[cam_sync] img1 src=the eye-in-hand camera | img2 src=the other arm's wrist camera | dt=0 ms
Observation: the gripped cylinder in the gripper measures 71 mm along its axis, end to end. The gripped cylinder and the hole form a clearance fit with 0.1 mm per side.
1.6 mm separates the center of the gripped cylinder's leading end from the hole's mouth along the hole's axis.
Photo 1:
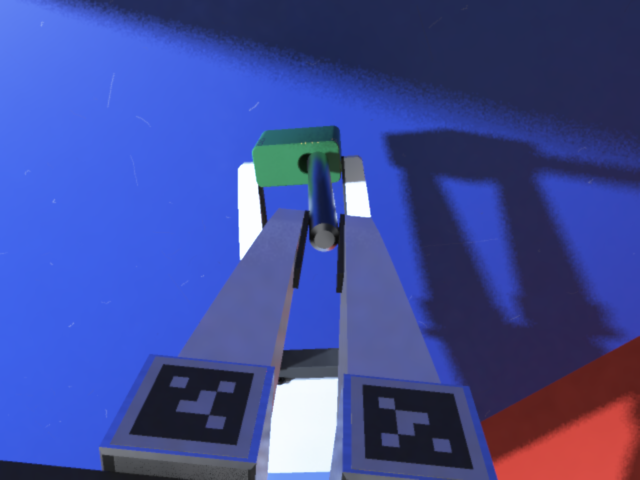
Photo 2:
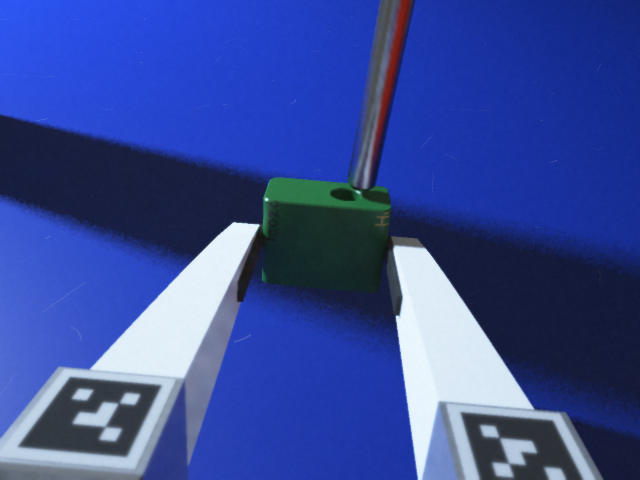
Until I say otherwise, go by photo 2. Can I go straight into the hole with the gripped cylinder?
Not yet. Swing the gripped cylinder's back end 4° left, pivoting on its tip. Shift the gripped cylinder 3 mm left and 2 mm toward the camera. Then slide it straight in.
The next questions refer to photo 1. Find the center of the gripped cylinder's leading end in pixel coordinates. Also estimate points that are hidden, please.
[317, 160]
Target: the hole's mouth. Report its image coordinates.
[309, 163]
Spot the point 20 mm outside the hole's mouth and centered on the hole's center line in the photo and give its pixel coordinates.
[305, 181]
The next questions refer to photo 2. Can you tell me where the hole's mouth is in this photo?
[346, 194]
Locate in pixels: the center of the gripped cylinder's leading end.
[360, 187]
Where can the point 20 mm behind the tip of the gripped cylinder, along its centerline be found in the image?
[375, 113]
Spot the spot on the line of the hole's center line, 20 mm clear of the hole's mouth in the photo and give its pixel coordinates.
[354, 119]
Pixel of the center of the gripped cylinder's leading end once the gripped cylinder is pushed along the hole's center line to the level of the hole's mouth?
[359, 193]
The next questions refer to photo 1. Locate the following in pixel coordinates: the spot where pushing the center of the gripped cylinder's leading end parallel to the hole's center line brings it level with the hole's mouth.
[318, 159]
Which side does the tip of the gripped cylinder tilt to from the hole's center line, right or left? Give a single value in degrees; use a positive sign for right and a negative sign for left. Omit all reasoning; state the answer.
-4
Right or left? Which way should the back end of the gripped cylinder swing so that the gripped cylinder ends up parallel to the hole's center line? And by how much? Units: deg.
left, 4°
